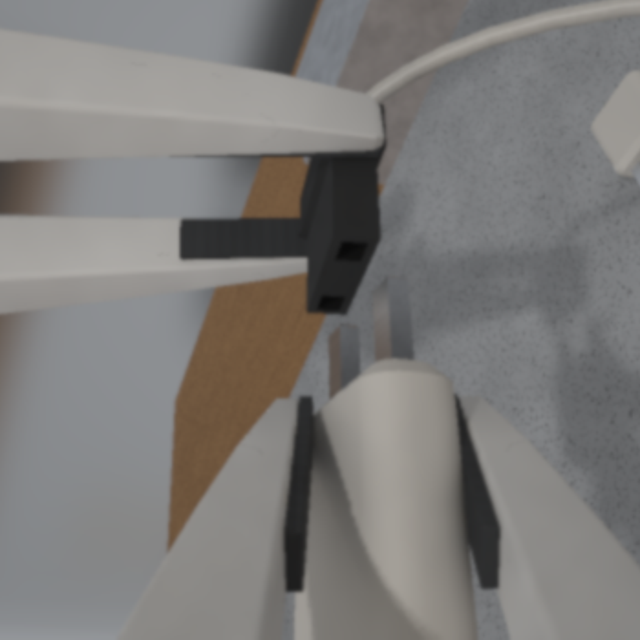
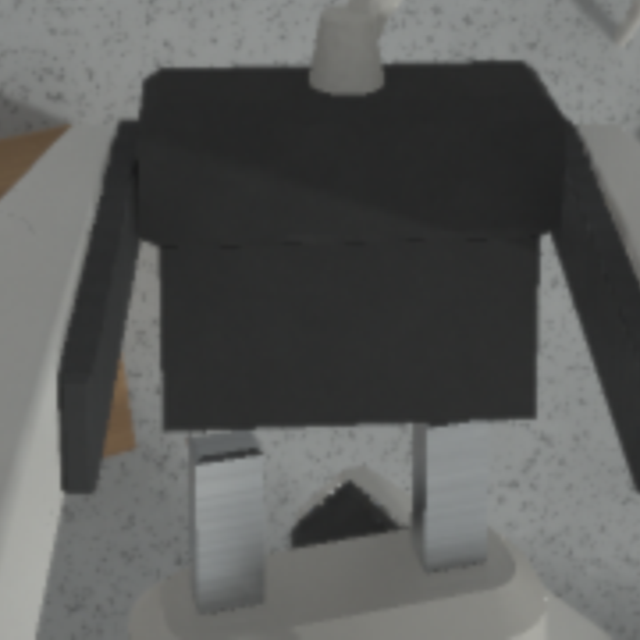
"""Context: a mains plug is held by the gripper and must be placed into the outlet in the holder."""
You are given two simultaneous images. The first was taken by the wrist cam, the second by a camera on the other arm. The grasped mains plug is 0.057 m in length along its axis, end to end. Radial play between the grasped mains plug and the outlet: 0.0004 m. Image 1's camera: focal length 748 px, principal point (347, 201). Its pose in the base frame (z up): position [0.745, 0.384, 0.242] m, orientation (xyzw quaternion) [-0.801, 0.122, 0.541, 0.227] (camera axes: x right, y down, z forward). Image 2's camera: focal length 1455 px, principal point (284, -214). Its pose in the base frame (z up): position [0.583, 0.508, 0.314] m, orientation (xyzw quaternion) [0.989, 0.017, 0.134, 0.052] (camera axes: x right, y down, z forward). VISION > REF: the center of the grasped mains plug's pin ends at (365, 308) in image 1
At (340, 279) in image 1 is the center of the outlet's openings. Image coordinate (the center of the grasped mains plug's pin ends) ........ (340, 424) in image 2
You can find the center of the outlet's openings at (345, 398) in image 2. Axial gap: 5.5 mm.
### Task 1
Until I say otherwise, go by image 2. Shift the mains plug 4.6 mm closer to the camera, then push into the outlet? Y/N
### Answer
No. Turn the mains plug 11° counterclockwise, as seen from its tail end. Then make that move, and push it straight in.

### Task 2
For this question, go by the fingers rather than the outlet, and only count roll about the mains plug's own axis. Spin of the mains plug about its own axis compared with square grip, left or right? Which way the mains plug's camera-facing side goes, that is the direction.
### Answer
right

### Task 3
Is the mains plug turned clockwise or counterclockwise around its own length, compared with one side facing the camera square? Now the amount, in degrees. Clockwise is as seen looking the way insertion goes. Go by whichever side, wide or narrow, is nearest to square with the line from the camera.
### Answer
16° clockwise
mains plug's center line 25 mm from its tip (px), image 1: (370, 446)
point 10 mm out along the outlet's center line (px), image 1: (341, 329)
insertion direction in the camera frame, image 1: [-0.02, -0.85, 0.53]
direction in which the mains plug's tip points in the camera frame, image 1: [-0.02, -0.85, 0.53]
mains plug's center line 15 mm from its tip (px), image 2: (339, 568)
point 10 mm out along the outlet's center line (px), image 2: (345, 499)
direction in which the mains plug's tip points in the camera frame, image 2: [0.00, -0.99, -0.16]
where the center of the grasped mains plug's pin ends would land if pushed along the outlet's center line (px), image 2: (340, 369)
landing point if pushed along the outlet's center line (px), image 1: (364, 280)
